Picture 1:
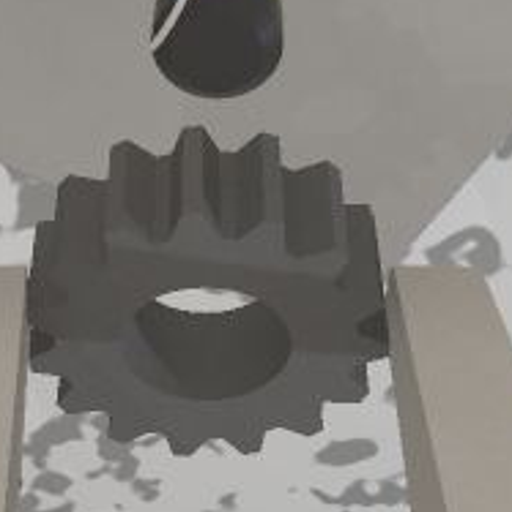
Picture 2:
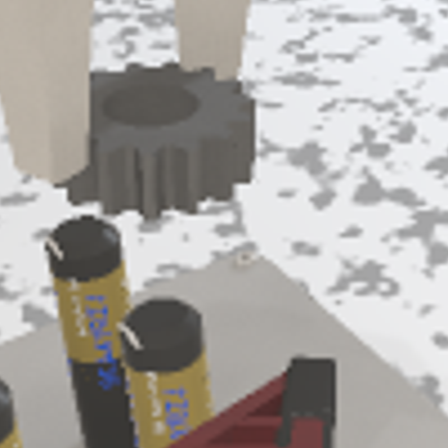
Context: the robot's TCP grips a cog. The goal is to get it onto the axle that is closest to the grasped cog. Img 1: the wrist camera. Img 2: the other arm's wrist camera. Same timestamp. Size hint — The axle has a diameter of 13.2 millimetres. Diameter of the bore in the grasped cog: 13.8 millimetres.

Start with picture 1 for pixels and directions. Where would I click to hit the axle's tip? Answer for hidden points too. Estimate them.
(216, 54)
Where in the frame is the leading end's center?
(205, 258)
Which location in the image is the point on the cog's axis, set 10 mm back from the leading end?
(205, 345)
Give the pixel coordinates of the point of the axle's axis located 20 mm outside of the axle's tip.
(210, 176)
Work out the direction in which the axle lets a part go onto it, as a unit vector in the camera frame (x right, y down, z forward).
[0.07, -0.65, 0.76]
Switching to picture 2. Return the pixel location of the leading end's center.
(153, 167)
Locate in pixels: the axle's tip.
(158, 314)
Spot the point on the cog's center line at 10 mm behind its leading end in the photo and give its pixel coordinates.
(150, 105)
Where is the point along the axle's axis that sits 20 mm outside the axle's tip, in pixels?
(142, 204)
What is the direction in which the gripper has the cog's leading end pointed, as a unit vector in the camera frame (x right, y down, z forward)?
[-0.03, 0.87, 0.49]
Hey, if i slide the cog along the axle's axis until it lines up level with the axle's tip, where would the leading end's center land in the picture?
(175, 319)
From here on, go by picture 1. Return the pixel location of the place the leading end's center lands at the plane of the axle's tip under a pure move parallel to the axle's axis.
(213, 82)
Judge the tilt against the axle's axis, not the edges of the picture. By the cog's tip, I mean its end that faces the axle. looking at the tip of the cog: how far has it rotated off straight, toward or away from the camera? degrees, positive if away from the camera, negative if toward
-4°
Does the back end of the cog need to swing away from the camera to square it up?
No
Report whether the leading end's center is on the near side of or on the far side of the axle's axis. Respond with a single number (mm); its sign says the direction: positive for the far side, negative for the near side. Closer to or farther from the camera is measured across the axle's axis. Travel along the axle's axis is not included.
3
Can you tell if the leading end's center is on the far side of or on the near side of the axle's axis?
Far side
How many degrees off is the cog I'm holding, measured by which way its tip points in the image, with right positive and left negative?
-2°
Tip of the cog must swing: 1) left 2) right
2
